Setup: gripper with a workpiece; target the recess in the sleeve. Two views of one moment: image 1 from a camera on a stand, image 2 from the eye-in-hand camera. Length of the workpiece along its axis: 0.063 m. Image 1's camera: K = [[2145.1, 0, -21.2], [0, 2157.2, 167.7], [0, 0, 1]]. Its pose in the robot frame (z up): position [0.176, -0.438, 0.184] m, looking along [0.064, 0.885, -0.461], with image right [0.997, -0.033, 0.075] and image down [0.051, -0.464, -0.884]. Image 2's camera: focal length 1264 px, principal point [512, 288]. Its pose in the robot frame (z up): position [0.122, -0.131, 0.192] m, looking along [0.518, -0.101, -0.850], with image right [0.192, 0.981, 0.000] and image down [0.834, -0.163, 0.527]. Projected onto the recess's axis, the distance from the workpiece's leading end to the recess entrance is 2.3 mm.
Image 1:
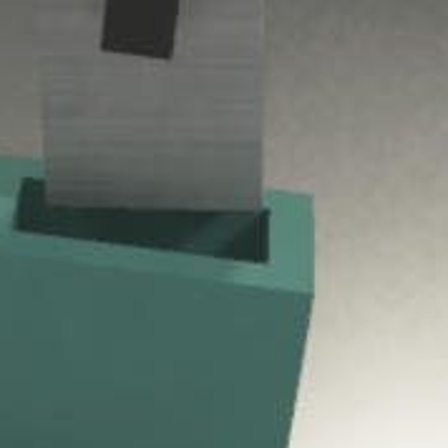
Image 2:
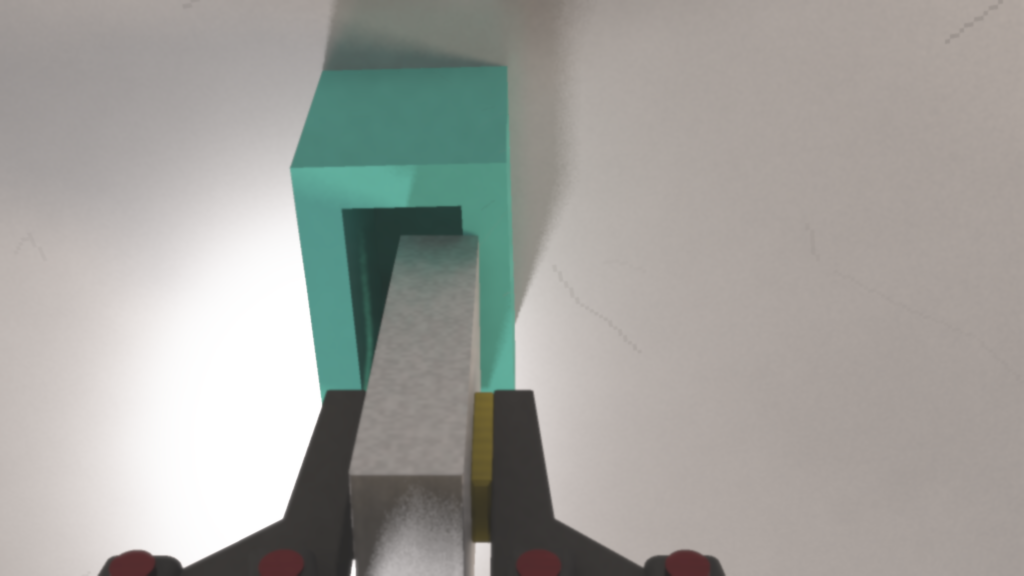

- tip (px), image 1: [156, 191]
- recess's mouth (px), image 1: [142, 219]
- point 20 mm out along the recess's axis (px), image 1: [157, 94]
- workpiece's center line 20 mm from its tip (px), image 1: [152, 66]
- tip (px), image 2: [442, 333]
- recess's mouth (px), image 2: [410, 317]
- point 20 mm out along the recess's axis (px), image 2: [400, 398]
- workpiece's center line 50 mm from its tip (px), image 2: [419, 531]
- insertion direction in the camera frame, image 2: [0.00, -0.53, 0.85]
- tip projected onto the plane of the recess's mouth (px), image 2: [442, 325]
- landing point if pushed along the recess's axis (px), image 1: [154, 205]
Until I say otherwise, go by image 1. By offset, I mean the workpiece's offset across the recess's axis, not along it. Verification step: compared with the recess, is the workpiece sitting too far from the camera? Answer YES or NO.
YES
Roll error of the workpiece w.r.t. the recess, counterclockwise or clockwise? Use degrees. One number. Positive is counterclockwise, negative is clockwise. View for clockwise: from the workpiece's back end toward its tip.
-2
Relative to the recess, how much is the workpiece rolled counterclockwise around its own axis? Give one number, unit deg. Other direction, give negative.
-2
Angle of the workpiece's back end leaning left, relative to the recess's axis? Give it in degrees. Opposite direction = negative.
8
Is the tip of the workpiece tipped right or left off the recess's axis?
right
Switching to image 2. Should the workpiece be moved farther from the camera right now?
No
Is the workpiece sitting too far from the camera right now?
Yes
